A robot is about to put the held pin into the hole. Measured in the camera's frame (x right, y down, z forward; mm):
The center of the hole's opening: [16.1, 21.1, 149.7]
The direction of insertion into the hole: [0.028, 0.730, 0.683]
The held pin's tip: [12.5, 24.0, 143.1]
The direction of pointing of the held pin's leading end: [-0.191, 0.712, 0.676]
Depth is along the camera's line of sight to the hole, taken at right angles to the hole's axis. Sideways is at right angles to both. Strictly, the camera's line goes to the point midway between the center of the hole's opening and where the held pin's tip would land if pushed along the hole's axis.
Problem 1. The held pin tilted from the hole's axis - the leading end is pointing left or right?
Left
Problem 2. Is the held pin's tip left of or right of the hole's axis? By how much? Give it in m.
Left, 0.0027 m
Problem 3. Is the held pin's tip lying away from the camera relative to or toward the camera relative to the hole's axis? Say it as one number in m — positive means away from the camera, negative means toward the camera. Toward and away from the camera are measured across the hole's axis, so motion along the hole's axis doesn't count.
-0.0072
